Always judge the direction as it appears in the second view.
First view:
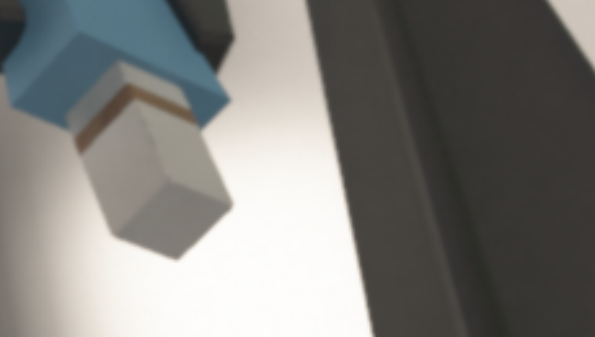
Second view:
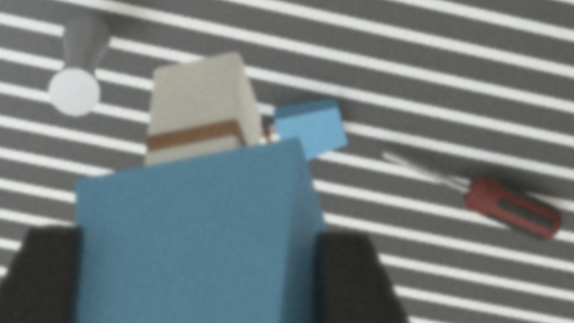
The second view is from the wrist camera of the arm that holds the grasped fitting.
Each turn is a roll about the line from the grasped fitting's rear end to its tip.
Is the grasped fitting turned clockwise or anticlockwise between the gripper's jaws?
Anticlockwise
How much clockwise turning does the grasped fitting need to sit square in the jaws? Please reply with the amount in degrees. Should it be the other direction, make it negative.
18
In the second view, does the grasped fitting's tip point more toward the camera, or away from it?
Away
